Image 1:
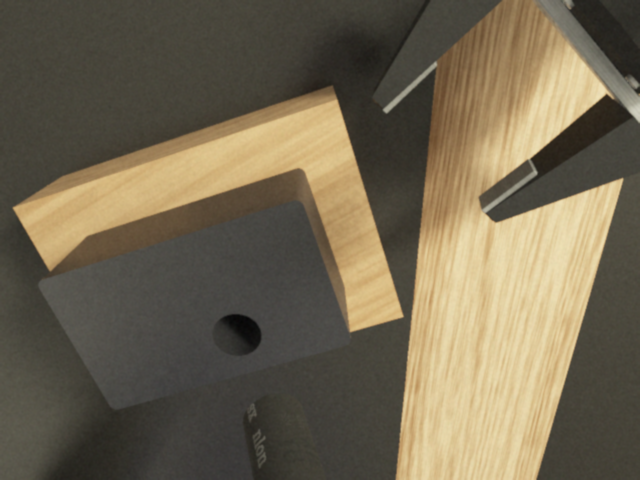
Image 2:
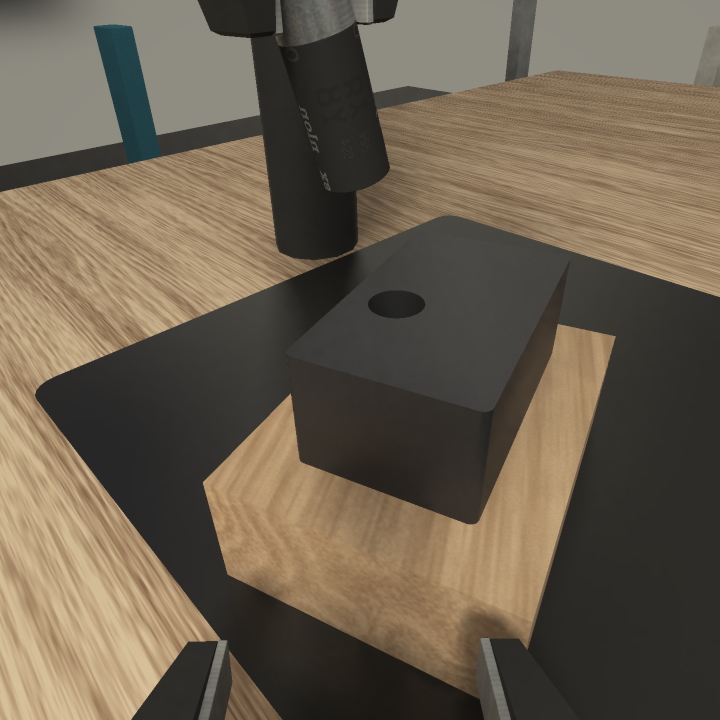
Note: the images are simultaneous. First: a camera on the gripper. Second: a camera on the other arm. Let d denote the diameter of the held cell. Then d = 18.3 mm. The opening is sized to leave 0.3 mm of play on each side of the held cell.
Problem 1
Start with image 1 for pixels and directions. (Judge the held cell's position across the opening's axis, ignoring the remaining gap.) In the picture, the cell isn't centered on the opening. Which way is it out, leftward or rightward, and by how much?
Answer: Rightward, 16 mm

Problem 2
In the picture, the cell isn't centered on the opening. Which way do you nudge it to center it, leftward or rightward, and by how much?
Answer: Leftward, 16 mm

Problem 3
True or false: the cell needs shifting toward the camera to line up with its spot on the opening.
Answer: False

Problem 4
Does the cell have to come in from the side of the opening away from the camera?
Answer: No

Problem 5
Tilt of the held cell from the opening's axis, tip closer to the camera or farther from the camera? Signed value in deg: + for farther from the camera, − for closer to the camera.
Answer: -1

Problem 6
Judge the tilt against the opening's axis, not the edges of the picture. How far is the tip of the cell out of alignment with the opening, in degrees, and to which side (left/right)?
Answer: 15 degrees, left

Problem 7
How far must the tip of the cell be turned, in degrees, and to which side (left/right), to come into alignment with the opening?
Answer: 15 degrees, right
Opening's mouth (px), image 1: [237, 335]
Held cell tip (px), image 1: [272, 416]
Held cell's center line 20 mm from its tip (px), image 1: [286, 469]
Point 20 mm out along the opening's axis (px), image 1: [229, 367]
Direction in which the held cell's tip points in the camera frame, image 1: [-0.26, -0.42, 0.87]
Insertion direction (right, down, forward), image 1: [-0.01, -0.39, 0.92]
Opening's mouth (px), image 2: [396, 303]
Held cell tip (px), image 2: [356, 176]
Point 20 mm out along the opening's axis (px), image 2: [396, 246]
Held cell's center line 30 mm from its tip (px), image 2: [323, 55]
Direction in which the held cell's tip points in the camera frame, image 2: [0.25, 0.71, 0.66]
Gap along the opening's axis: 46 mm
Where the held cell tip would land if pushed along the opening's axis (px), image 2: [361, 324]
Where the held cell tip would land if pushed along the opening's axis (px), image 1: [281, 333]

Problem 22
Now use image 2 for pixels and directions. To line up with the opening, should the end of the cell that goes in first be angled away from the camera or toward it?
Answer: toward

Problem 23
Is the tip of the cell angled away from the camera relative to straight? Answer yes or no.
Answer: yes
